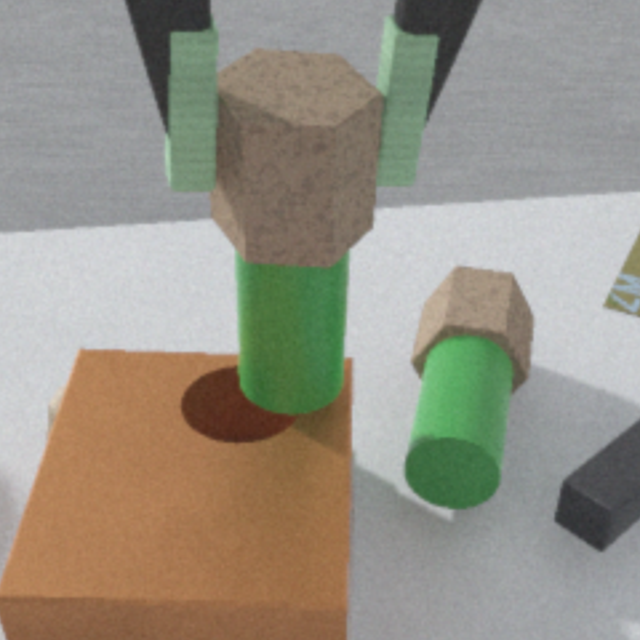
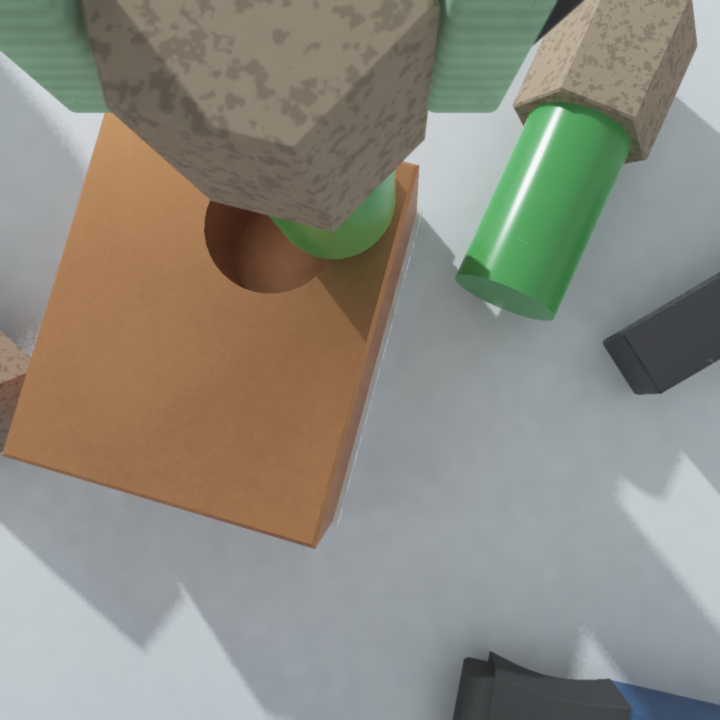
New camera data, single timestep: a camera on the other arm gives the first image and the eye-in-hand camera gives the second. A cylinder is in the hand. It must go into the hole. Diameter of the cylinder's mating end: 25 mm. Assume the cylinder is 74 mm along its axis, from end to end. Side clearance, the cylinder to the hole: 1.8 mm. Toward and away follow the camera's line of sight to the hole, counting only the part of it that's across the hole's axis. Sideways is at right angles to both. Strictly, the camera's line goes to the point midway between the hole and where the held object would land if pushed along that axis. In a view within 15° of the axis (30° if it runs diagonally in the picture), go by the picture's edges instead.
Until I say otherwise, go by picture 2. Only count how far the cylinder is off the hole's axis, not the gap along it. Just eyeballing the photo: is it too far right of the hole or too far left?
It's too far right.
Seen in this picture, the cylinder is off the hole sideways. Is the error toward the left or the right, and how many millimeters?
Toward the right, 13.9 mm
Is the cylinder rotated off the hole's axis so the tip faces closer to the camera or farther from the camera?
farther
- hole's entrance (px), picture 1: (241, 402)
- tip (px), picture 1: (291, 378)
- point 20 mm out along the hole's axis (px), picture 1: (237, 334)
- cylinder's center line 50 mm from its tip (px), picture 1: (292, 197)
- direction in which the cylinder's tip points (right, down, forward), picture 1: [-0.08, 0.68, 0.73]
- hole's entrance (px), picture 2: (271, 225)
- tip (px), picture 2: (334, 197)
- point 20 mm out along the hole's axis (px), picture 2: (247, 192)
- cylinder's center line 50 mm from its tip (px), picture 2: (292, 88)
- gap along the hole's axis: 1.2 mm
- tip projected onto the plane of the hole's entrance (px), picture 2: (334, 199)
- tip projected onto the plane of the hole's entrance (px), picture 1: (291, 382)
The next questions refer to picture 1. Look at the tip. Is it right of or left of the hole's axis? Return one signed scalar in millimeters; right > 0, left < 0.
12.1
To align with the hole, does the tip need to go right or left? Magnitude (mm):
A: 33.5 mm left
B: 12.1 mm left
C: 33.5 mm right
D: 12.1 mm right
B
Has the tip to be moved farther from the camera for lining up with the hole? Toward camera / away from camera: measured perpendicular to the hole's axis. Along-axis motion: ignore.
no
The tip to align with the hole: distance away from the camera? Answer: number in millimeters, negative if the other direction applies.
-7.1
